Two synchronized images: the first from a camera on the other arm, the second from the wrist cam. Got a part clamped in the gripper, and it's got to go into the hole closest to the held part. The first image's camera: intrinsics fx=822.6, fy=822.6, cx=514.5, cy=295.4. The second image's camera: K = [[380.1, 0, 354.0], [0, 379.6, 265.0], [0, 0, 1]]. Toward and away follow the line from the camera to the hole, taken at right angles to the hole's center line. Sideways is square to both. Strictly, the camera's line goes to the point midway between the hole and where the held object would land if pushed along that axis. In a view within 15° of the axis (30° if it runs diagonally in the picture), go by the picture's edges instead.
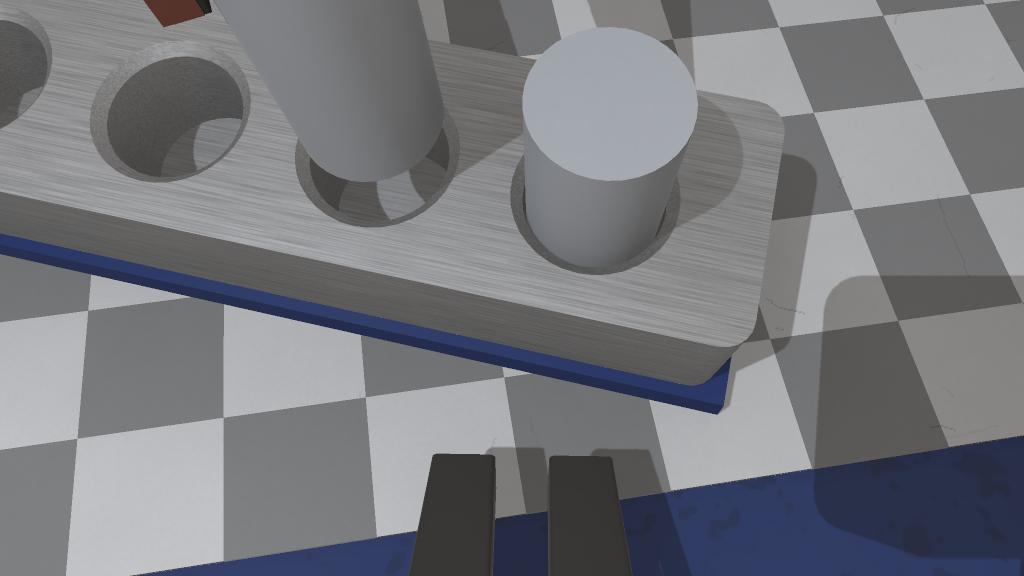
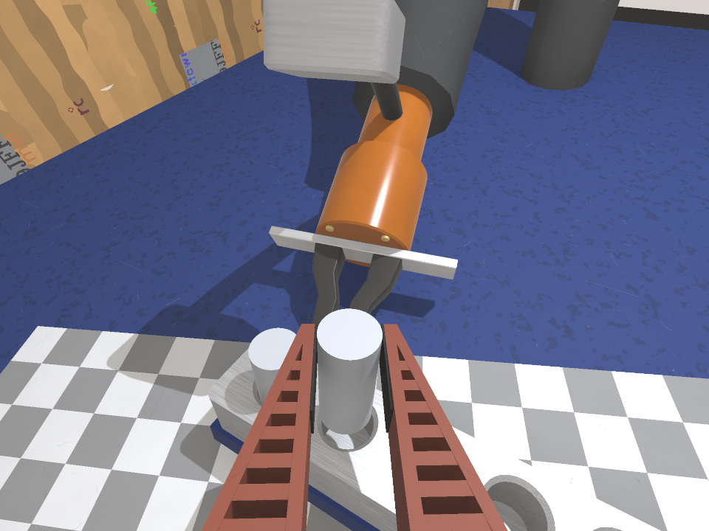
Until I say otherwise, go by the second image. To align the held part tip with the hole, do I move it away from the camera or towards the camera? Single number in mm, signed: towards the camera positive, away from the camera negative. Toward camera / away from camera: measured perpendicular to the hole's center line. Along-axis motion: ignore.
-0.2

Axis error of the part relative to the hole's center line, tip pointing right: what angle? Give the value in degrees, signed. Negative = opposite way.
-1

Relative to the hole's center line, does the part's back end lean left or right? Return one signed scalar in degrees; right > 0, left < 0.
1
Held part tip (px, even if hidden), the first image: [372, 118]
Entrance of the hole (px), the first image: [377, 151]
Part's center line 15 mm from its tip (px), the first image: [348, 62]
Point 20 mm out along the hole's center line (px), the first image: [350, 82]
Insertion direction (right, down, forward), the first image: [0.03, 0.31, 0.95]
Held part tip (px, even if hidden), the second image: [345, 409]
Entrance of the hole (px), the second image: [347, 420]
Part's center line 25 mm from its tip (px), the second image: [347, 376]
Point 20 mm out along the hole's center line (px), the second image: [348, 396]
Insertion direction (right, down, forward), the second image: [-0.02, 0.76, 0.65]
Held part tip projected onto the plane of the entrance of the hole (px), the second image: [345, 421]
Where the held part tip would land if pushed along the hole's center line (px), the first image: [383, 148]

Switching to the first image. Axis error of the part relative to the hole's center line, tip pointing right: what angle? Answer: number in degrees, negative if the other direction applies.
1

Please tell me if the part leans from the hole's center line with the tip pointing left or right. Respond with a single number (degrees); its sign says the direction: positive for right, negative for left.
1

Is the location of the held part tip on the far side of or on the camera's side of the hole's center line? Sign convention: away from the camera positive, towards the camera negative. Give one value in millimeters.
0.1
